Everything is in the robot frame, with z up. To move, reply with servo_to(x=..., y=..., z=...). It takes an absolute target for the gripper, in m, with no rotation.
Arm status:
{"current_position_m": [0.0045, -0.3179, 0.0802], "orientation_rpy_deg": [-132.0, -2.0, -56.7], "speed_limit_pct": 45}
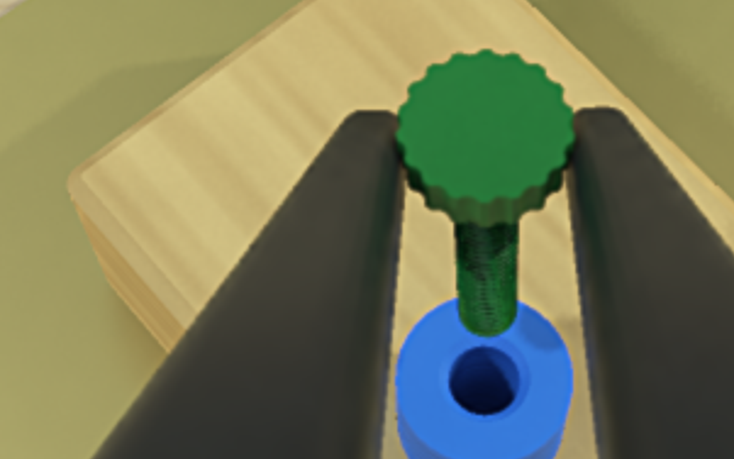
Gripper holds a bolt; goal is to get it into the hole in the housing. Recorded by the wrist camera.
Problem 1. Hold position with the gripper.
servo_to(x=0.0045, y=-0.3179, z=0.0802)
